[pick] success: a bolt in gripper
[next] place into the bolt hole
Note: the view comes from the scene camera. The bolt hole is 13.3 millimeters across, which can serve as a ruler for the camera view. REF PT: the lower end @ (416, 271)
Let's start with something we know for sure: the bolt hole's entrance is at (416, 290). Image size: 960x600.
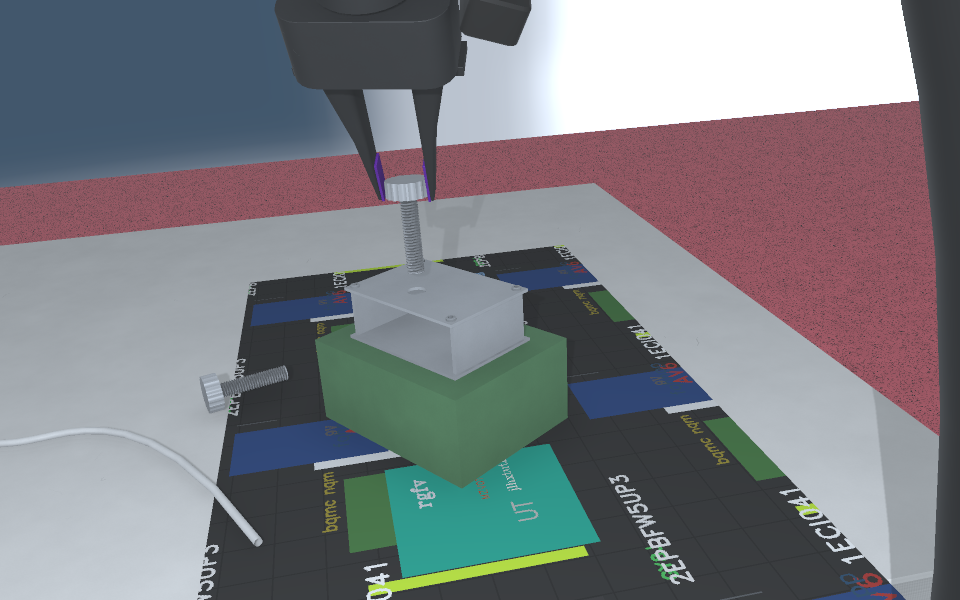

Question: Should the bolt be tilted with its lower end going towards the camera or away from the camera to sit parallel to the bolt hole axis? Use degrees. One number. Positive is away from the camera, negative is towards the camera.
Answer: 2
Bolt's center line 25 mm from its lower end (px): (412, 235)
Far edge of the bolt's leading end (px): (415, 269)
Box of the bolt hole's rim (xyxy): [406, 287, 426, 294]
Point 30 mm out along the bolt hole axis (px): (412, 248)
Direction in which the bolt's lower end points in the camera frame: [0.07, 0.93, 0.35]

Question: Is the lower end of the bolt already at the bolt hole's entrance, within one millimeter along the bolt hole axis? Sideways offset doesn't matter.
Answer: No
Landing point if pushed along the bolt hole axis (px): (417, 290)
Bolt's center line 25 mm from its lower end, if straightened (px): (412, 236)
